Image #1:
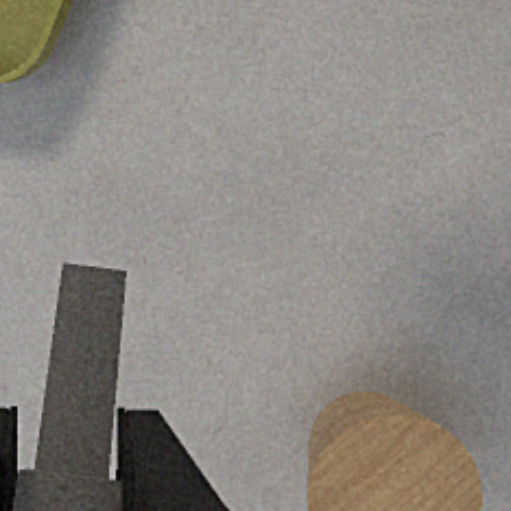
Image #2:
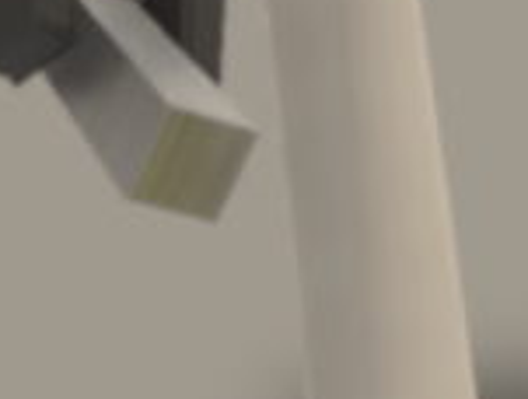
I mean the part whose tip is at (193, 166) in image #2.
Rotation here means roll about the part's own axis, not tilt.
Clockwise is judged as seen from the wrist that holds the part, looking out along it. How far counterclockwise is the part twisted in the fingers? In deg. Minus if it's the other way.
-4

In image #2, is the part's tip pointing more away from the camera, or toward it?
Toward
